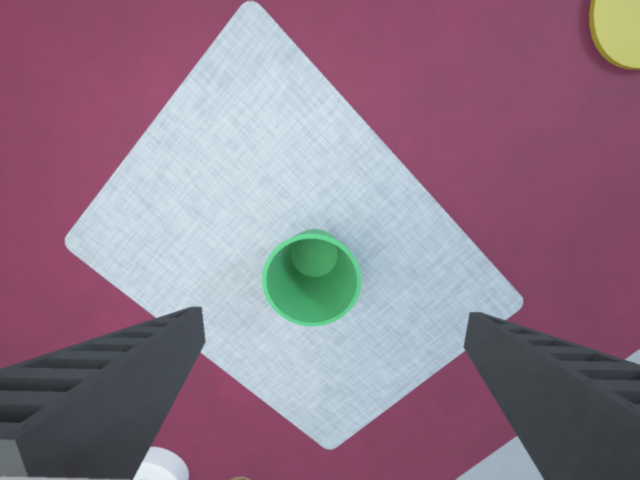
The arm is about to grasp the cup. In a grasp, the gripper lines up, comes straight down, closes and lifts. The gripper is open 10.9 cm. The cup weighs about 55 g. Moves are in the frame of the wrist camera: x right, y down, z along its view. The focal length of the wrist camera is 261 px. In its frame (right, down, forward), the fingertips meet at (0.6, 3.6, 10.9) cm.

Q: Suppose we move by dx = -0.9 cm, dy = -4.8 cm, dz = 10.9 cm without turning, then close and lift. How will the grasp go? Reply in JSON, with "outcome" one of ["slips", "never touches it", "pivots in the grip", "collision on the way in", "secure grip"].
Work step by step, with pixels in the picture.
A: Open fingertips: (250, 224) and (382, 226)
Their height above the table: 5.0 cm
Way in: clear.
The fingers overlap it by 2.3 cm from their tips.
They meet a corner or a slope.
That's too steep for friction to hold.
Answer: {"outcome": "slips"}

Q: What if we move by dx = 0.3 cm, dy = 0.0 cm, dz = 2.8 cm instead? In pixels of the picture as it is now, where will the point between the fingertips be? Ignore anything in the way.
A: (337, 309)

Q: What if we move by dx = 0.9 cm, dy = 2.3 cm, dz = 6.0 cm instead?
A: (343, 330)
